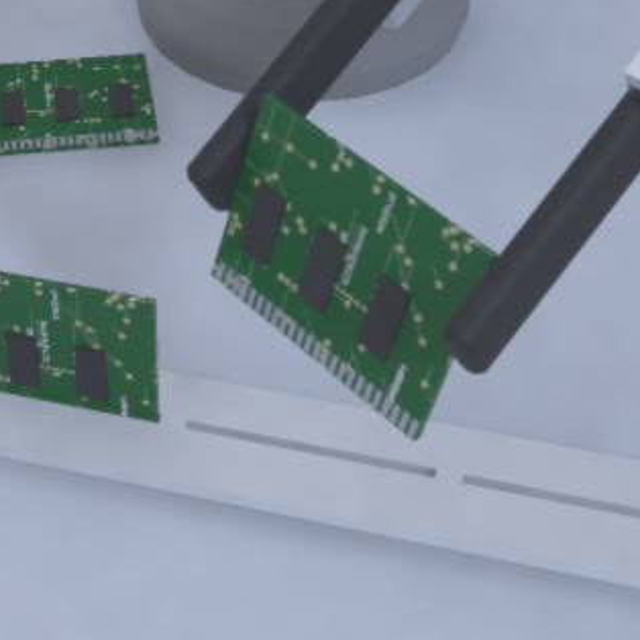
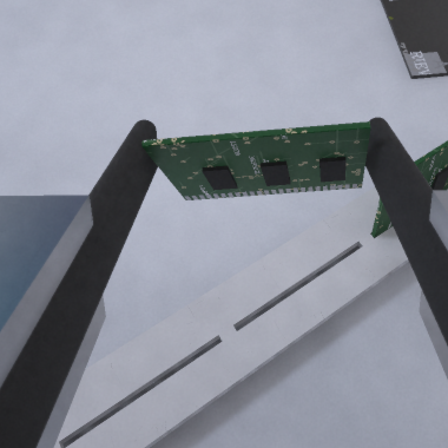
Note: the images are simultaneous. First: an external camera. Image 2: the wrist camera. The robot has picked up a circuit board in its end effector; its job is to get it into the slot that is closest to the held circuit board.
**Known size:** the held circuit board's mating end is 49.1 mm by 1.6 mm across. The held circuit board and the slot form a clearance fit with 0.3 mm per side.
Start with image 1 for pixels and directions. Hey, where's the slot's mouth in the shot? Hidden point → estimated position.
(308, 448)

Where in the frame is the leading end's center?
(310, 353)

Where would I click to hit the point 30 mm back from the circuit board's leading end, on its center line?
(360, 211)

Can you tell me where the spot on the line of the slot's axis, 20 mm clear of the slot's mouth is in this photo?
(312, 376)

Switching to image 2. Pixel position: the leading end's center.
(272, 191)

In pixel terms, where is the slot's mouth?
(301, 283)

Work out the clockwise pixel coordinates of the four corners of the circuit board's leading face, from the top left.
(188, 195), (359, 182), (359, 188), (187, 200)

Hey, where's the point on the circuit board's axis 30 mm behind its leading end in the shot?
(259, 149)

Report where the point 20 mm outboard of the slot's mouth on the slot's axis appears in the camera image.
(301, 255)

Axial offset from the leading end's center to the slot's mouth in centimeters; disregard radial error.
3.9 cm

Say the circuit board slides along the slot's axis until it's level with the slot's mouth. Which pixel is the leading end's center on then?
(276, 255)

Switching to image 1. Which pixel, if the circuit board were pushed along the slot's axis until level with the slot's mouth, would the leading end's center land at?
(300, 498)

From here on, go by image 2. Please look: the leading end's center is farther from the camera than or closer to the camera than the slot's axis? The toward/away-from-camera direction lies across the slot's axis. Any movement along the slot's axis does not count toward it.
farther

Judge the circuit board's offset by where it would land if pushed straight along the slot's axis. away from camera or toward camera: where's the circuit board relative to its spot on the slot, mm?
away from camera, 10 mm

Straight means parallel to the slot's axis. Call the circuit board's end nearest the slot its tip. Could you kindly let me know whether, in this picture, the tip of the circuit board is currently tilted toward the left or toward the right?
The tip is tilted toward the right.

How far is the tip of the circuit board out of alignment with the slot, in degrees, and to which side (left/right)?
4 degrees, right

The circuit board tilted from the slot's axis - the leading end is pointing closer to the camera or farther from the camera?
farther

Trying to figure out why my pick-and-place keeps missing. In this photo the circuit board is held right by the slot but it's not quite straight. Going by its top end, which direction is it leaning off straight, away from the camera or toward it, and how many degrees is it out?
Toward the camera, 14°

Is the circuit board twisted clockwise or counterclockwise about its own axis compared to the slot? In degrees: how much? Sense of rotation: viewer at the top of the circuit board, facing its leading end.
clockwise, 32°

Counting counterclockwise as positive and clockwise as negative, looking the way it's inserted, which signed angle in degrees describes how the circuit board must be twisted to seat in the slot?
32°
